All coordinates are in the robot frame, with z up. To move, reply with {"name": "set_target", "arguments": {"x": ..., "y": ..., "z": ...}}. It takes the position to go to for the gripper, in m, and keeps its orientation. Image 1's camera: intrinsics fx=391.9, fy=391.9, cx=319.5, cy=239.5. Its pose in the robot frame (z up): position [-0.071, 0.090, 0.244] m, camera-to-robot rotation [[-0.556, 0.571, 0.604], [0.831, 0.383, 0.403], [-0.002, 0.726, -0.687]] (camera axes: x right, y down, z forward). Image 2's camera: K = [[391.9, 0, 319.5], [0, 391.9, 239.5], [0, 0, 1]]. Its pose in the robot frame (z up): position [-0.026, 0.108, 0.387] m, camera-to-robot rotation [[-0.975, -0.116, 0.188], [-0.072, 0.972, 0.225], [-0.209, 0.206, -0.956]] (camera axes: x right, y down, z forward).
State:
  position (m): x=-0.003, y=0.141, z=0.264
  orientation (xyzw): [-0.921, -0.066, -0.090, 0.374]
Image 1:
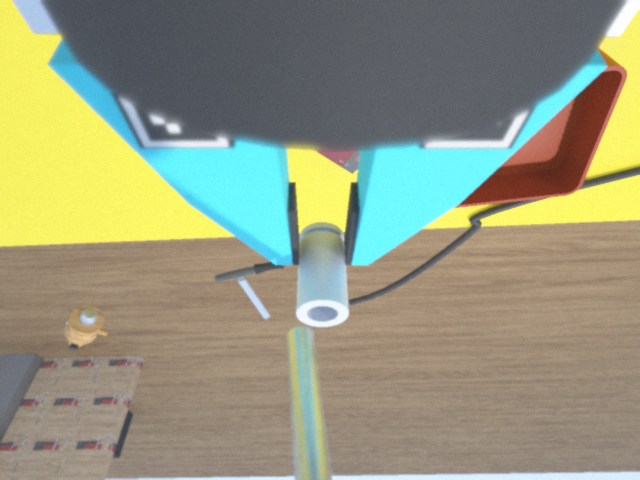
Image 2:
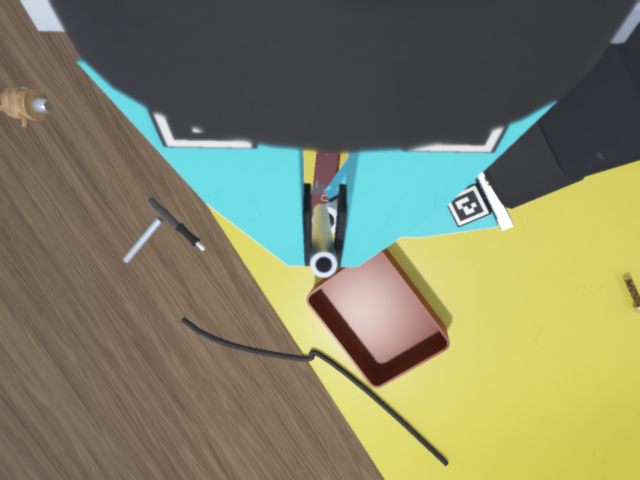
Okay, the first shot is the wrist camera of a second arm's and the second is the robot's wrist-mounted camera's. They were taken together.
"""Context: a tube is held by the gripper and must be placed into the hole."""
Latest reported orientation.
[-0.921, -0.066, -0.090, 0.374]
